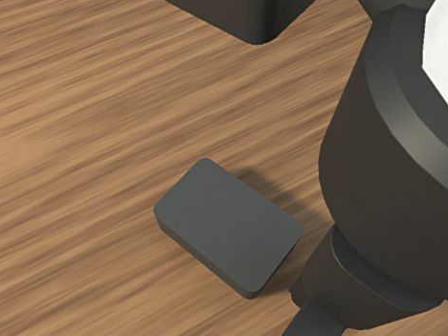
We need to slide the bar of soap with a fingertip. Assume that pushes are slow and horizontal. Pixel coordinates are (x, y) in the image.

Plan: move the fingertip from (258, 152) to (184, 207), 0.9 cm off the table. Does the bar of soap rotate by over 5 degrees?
Yes
